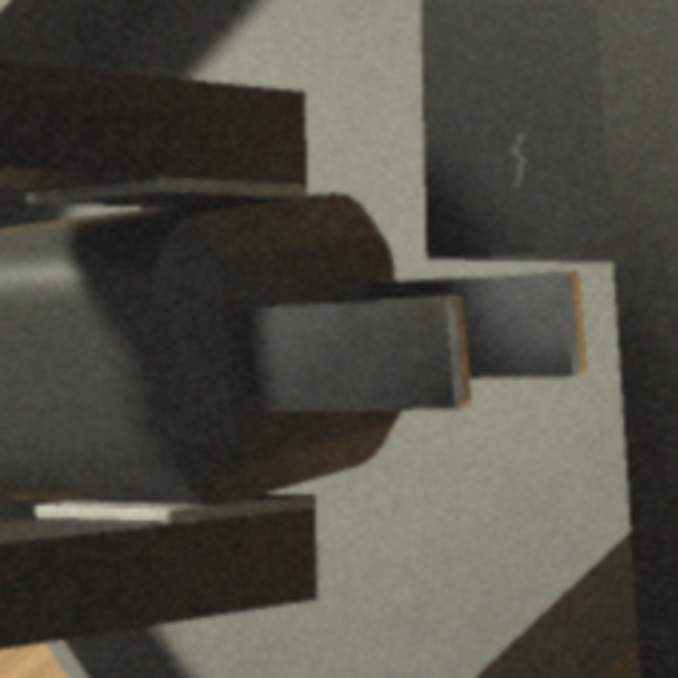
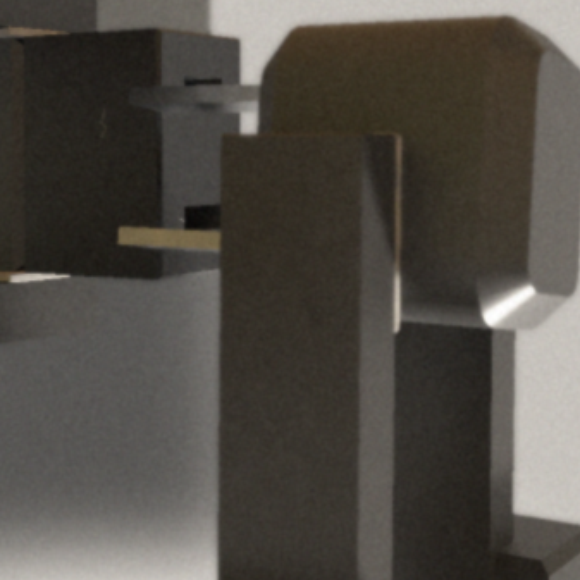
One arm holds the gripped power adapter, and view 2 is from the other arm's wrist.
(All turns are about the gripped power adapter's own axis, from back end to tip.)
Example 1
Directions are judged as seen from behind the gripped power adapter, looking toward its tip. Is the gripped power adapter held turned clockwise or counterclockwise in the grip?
clockwise

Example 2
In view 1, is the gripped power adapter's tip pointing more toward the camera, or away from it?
toward
